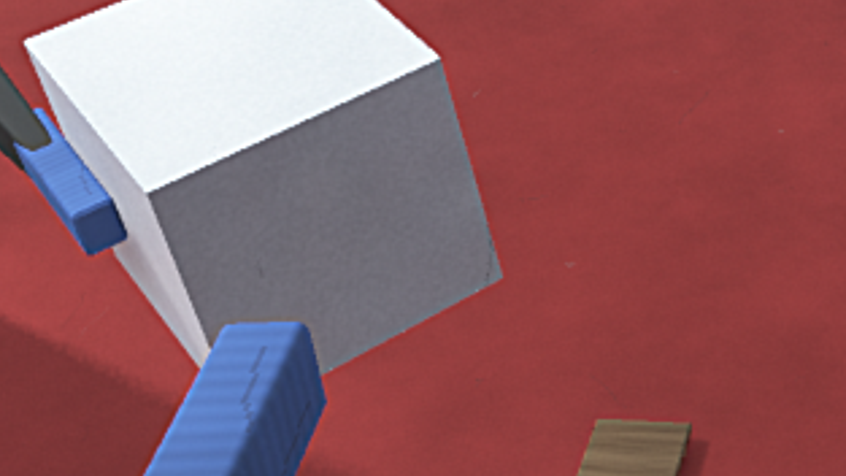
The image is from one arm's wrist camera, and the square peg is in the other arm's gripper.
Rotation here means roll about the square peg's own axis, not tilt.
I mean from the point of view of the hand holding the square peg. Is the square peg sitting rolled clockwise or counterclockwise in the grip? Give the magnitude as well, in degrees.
0 degrees
